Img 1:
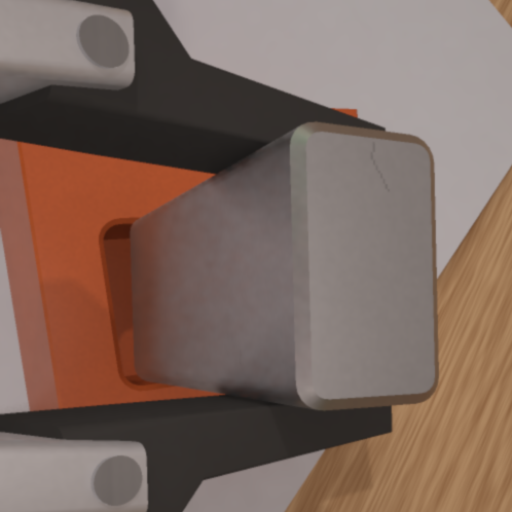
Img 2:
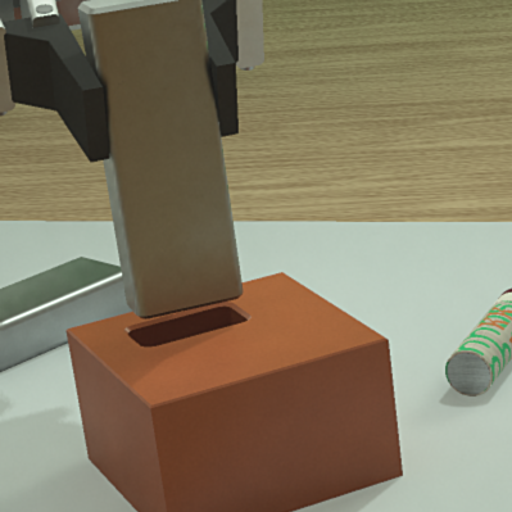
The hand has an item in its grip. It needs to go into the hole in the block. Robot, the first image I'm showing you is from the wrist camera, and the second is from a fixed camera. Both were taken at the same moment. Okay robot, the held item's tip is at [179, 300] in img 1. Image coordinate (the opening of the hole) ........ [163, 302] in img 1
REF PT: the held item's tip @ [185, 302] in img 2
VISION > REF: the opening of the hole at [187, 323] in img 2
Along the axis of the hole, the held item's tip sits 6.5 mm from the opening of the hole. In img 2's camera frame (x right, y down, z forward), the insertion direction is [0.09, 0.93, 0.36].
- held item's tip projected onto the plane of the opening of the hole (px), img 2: [188, 324]
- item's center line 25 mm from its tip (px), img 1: [218, 293]
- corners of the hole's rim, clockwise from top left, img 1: [101, 224], [198, 220], [220, 374], [126, 388]
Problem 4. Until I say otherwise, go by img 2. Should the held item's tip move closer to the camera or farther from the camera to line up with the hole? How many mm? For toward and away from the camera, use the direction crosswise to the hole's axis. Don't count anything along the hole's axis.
1 mm farther
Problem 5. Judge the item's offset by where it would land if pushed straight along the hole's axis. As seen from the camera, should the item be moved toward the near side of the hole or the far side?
far
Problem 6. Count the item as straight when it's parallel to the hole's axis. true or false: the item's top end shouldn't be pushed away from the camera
true
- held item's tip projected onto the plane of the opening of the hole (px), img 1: [169, 301]
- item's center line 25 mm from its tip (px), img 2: [171, 211]
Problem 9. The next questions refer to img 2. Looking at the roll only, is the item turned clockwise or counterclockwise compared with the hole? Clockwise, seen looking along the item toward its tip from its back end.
clockwise
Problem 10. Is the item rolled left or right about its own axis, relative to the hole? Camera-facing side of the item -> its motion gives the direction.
left
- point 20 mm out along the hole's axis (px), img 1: [195, 297]
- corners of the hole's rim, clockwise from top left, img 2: [123, 328], [226, 301], [251, 318], [145, 347]
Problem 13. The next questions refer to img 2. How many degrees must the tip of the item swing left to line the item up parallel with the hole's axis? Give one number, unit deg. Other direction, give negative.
0
